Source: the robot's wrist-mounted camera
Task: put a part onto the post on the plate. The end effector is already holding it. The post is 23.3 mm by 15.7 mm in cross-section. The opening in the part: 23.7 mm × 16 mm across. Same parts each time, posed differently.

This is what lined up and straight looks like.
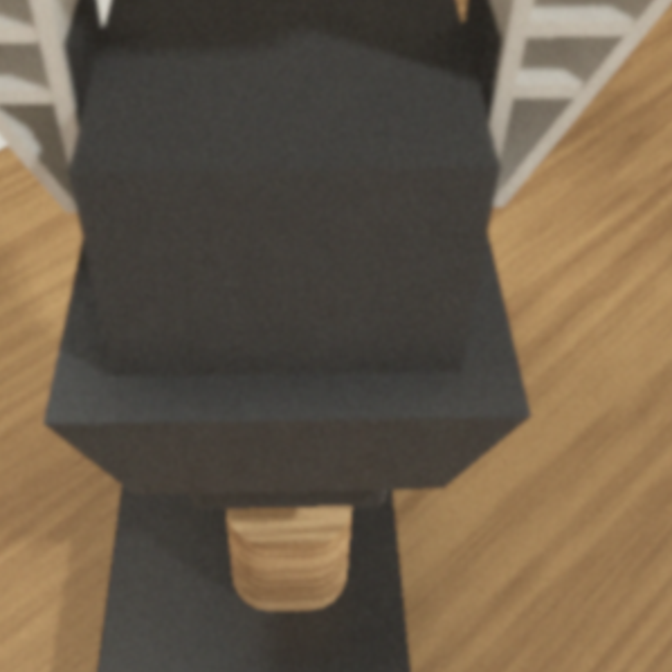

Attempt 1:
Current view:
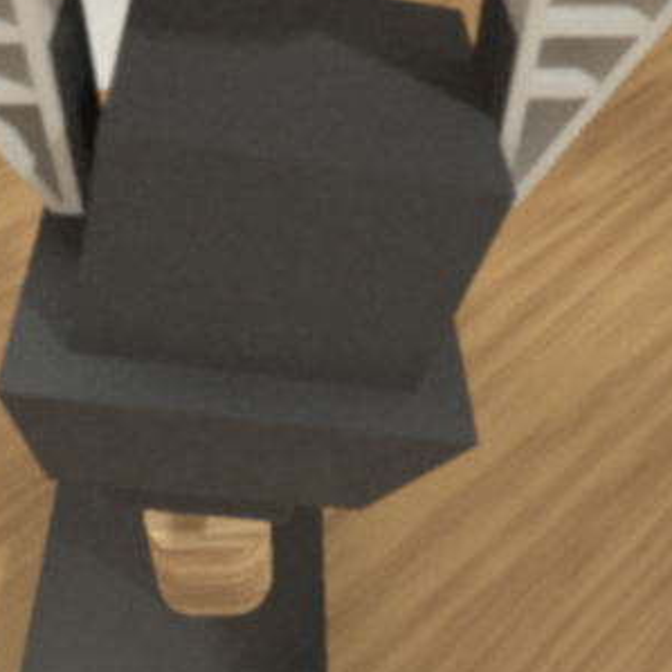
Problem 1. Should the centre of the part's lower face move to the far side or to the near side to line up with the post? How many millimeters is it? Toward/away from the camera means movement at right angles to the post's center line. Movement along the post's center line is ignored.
far side, 3 mm

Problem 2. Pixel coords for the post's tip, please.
(206, 508)

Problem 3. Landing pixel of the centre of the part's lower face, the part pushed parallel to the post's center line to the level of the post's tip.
(206, 523)

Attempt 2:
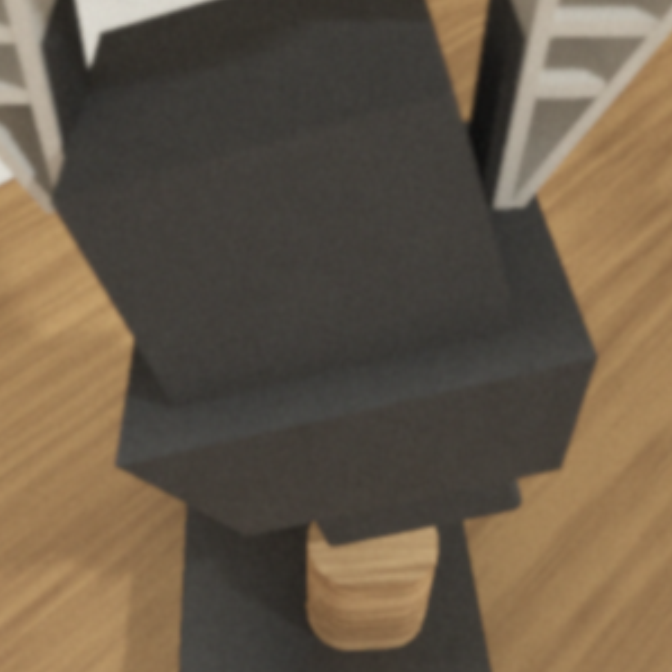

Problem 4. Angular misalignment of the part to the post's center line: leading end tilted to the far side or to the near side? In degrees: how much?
near side, 1.6°

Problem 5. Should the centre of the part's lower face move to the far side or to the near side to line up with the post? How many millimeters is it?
near side, 2 mm

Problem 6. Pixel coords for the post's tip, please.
(373, 539)

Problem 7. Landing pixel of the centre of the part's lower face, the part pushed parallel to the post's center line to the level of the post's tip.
(402, 534)

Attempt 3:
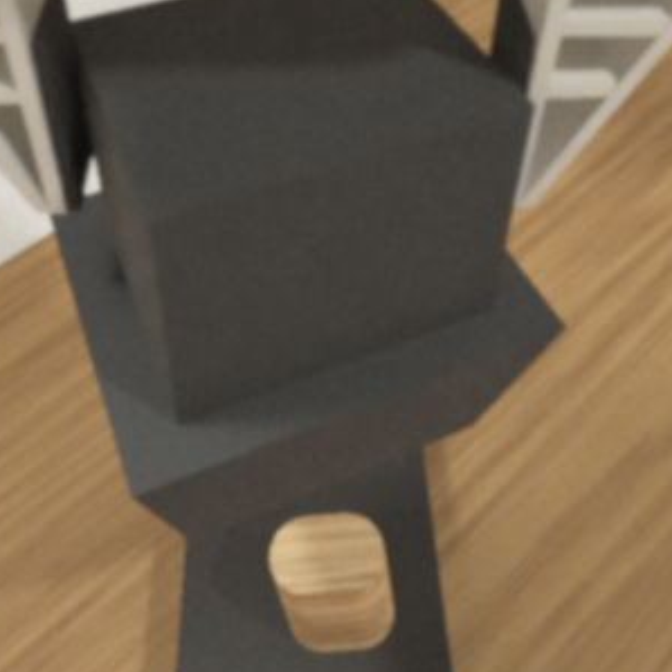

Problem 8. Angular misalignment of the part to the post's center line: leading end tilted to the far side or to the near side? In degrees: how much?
far side, 2.4°

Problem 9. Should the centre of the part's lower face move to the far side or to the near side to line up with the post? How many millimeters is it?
far side, 2 mm

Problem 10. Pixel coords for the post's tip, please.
(326, 553)

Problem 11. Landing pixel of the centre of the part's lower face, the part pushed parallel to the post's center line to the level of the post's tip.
(323, 564)

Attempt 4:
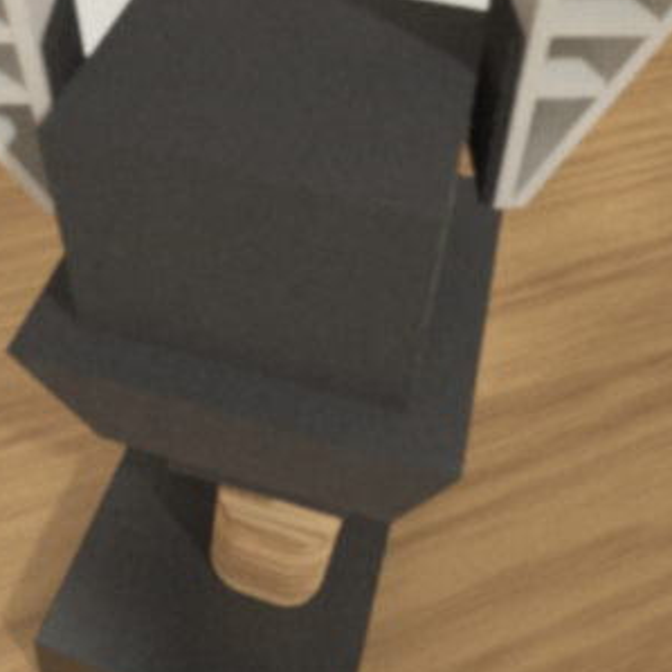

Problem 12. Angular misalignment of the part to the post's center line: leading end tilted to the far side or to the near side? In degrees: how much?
far side, 1.4°

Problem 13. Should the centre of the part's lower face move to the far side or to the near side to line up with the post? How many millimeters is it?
near side, 1 mm

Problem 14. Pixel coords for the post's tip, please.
(282, 492)

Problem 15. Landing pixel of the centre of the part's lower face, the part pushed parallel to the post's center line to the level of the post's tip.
(266, 482)

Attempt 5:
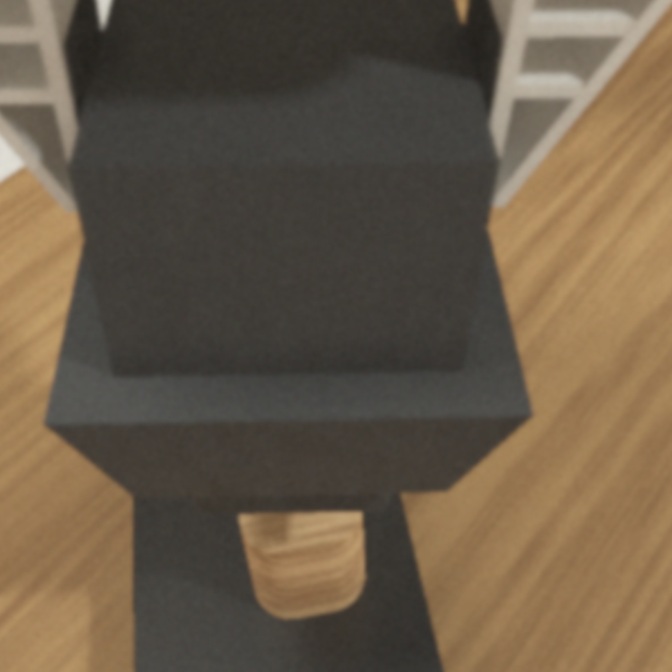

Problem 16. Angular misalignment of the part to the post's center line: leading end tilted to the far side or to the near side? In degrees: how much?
0.0°

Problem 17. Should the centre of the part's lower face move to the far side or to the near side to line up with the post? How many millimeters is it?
far side, 2 mm

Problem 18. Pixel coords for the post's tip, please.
(300, 508)

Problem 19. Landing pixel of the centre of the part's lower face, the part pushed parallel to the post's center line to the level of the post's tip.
(300, 520)
